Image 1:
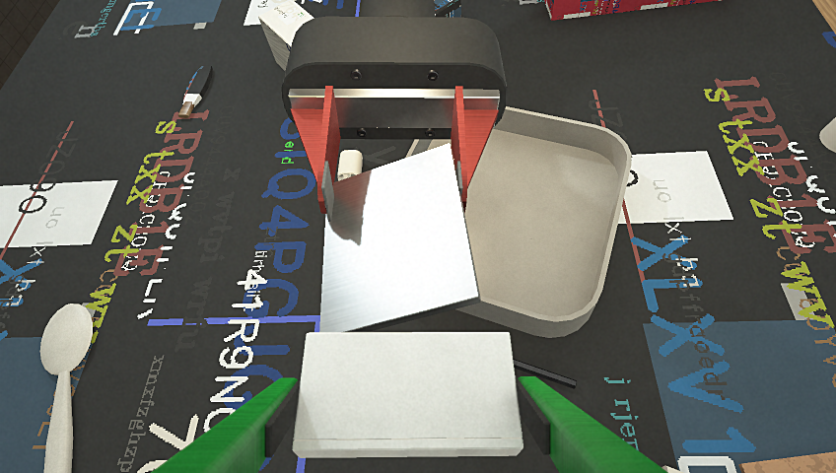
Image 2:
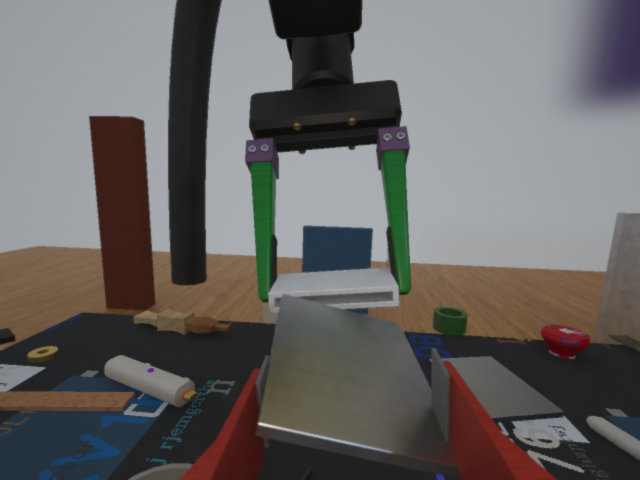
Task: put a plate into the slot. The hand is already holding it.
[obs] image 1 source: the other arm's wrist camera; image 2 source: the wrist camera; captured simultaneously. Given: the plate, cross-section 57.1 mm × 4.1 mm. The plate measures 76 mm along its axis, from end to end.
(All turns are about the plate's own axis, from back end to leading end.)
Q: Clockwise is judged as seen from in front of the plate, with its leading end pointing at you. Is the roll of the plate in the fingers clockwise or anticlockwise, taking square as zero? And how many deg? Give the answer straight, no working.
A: anticlockwise, 21.3 degrees
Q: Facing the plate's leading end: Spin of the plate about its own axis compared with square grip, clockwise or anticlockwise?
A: anticlockwise
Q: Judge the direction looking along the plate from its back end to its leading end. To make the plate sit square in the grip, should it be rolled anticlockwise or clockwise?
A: anticlockwise
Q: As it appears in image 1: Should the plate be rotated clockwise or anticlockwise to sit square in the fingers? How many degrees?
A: clockwise, 21.3 degrees
